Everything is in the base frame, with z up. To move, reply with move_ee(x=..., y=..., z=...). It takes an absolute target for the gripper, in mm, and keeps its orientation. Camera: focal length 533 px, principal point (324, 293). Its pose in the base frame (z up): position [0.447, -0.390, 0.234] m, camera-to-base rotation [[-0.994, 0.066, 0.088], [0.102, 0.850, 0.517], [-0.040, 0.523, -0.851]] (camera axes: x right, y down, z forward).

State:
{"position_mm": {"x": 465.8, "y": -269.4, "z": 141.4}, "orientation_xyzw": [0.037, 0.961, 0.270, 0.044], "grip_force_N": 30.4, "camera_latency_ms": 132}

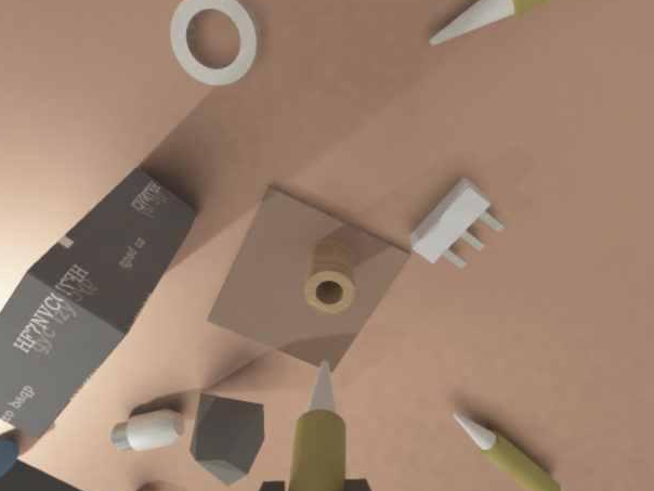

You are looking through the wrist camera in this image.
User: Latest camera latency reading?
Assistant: 132 ms
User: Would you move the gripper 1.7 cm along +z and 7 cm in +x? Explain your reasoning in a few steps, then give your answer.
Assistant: Now at {"x": 465.8, "y": -269.4, "z": 141.4}
Move by {"x": 70.0, "y": 0.0, "z": 17.0}
x: 465.8 + 70.0 = 535.8
y: -269.4 + 0.0 = -269.4
z: 141.4 + 17.0 = 158.4
Answer: move_ee(x=535.8, y=-269.4, z=158.4)
